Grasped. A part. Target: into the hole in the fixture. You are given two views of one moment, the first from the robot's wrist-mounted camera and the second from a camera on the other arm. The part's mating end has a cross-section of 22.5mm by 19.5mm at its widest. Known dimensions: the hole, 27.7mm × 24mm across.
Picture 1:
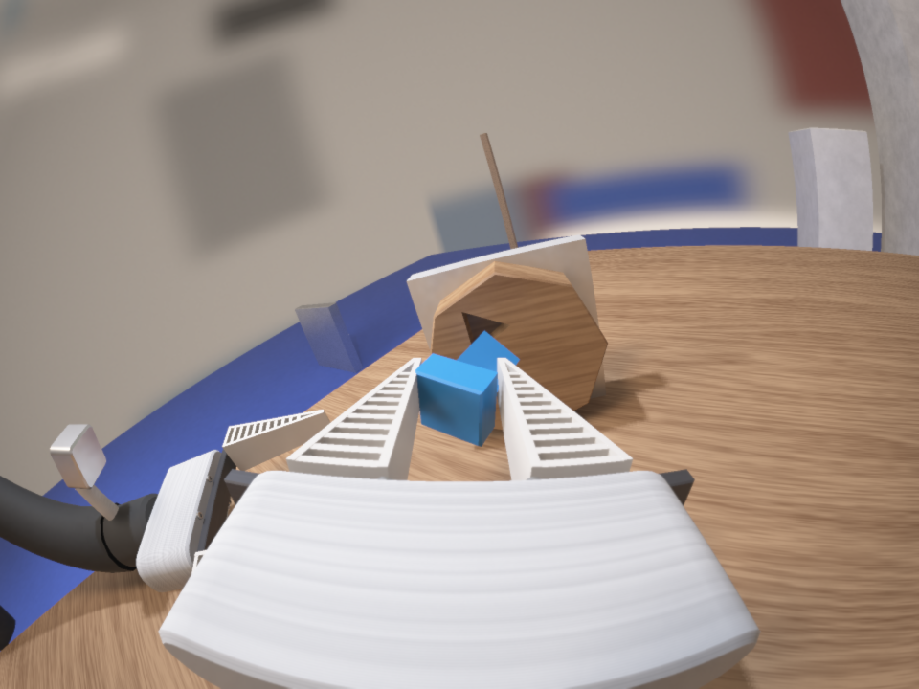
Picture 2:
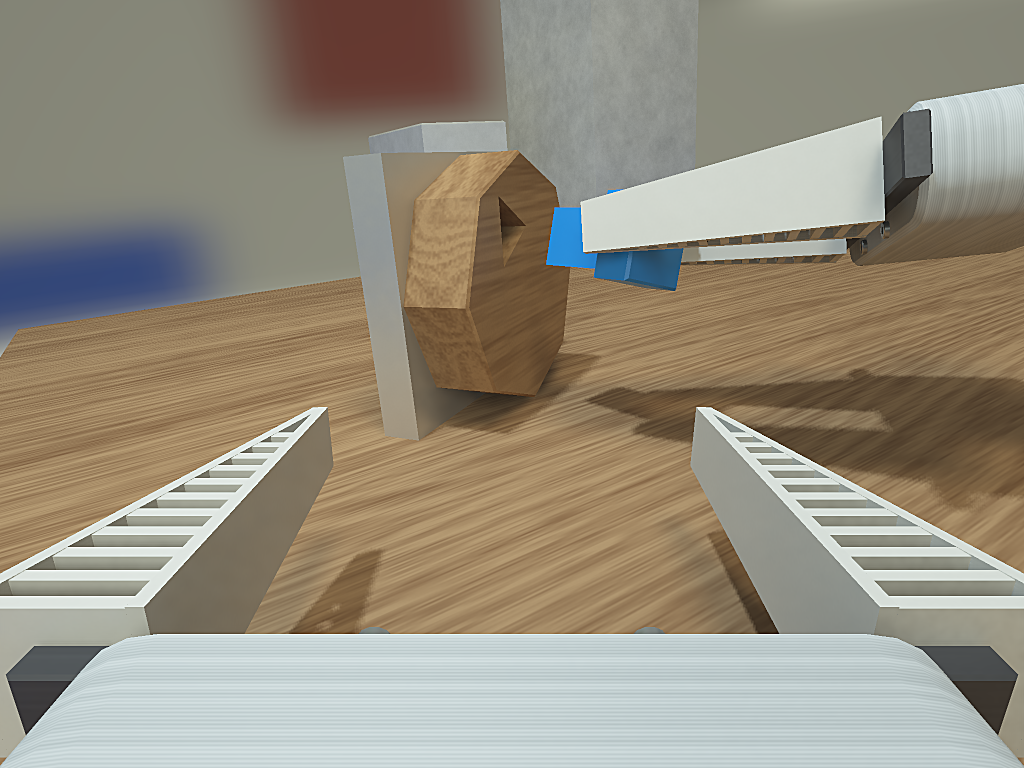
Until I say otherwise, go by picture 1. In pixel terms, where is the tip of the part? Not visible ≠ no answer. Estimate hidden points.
(496, 351)
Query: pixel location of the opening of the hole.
(482, 331)
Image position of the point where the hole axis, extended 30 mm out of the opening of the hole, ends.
(479, 356)
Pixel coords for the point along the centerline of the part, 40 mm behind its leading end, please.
(459, 397)
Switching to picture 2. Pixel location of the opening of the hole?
(510, 230)
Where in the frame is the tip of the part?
(559, 239)
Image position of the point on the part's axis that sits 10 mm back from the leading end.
(577, 239)
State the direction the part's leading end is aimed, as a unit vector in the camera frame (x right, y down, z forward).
[-0.65, -0.20, 0.73]
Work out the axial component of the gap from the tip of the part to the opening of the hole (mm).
18.6 mm
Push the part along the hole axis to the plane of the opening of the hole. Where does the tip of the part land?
(518, 240)
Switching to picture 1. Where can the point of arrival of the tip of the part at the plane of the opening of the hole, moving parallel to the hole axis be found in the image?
(496, 336)
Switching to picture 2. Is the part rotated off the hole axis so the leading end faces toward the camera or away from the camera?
Away
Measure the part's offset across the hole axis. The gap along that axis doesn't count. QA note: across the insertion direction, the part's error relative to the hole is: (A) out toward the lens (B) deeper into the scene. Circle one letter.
B
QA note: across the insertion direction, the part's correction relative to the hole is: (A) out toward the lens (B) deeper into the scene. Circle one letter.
A
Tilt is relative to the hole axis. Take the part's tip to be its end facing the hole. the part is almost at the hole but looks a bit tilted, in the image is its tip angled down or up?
its tip is angled up.
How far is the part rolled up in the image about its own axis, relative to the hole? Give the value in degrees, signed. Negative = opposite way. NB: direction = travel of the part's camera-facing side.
17
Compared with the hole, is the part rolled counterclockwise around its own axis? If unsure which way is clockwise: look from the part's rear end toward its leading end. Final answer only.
No
